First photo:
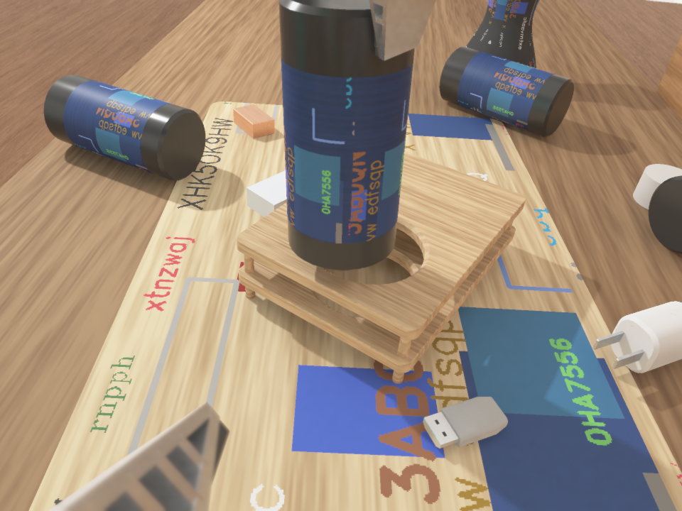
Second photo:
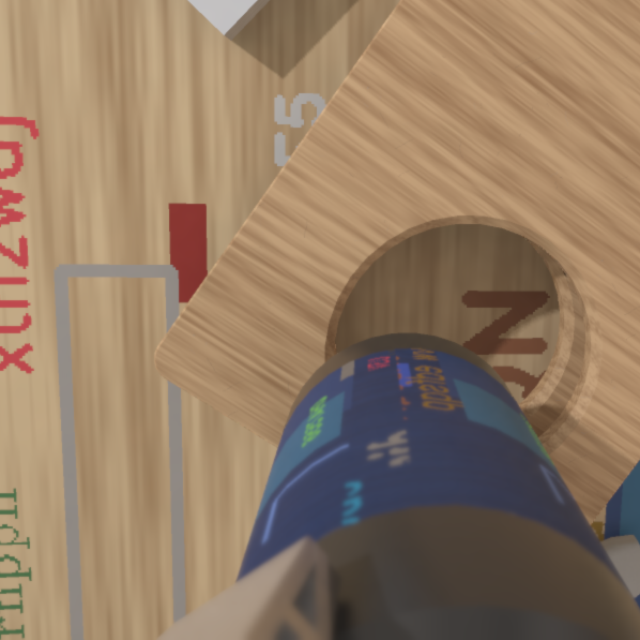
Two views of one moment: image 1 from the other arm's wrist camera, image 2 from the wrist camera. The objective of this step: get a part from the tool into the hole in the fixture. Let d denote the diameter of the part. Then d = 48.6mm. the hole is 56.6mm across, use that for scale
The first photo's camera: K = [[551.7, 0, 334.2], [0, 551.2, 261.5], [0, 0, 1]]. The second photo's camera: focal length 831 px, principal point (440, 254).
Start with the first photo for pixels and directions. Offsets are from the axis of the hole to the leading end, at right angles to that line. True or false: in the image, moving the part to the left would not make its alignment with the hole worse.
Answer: False

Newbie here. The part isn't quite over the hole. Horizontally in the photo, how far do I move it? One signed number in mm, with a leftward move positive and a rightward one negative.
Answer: -12.8 mm

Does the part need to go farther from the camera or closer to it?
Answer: Farther from the camera, by 16.8 mm.

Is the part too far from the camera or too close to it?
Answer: Too close to the camera, by 16.8 mm.

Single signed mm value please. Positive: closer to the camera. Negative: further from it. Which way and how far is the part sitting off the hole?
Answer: 16.8

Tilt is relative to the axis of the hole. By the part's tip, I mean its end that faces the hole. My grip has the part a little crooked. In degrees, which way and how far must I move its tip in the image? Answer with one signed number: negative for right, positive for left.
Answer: 3°

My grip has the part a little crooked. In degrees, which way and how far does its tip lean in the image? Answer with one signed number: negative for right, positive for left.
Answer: -3°

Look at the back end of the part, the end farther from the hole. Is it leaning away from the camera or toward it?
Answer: Away

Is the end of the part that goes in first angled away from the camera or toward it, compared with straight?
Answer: toward

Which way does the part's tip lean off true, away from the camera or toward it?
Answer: Toward
